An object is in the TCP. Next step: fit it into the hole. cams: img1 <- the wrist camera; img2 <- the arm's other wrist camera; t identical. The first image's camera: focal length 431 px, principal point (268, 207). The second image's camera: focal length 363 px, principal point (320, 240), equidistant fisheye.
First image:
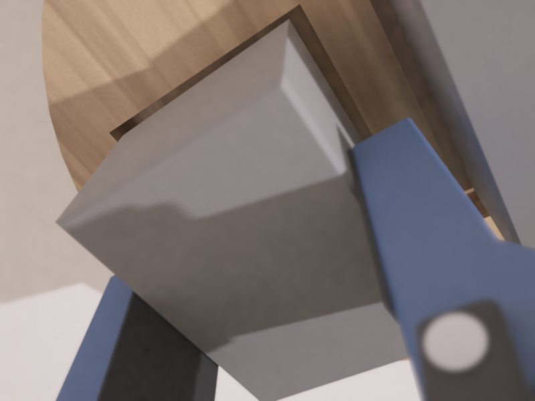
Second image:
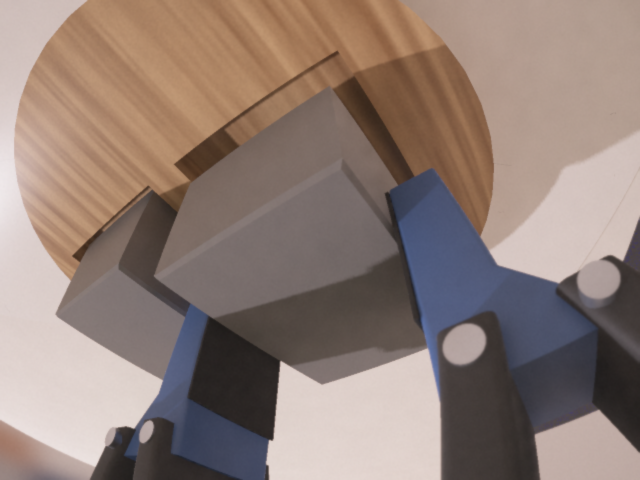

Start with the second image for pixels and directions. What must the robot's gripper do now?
Shift the object 2.6 mm closer to the camera. Then guide it straight in.

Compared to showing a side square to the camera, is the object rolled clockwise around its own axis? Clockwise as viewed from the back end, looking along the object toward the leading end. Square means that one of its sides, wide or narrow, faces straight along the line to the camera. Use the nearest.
no
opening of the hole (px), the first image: (278, 189)
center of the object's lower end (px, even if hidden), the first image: (278, 184)
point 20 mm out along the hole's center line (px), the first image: (274, 243)
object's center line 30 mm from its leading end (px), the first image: (271, 276)
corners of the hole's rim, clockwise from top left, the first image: (108, 132), (299, 3), (430, 240), (265, 306)
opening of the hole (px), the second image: (321, 200)
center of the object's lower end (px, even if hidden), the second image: (322, 213)
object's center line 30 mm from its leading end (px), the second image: (327, 303)
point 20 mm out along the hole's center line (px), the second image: (325, 254)
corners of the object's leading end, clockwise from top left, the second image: (195, 182), (328, 89), (430, 241), (318, 293)
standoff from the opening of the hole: 2.0 mm
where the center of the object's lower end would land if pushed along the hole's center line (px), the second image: (322, 208)
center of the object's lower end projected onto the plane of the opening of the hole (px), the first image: (278, 179)

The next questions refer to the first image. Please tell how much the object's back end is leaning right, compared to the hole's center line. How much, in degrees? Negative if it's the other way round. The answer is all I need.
0
